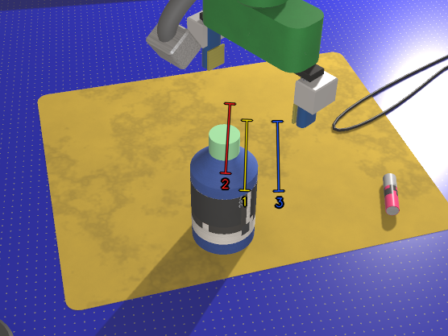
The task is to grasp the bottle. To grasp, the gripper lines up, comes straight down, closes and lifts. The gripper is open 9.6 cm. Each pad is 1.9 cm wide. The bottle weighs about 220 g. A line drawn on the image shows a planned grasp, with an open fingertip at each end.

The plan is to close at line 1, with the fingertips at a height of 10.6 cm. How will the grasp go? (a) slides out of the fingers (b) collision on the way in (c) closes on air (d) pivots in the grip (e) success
a
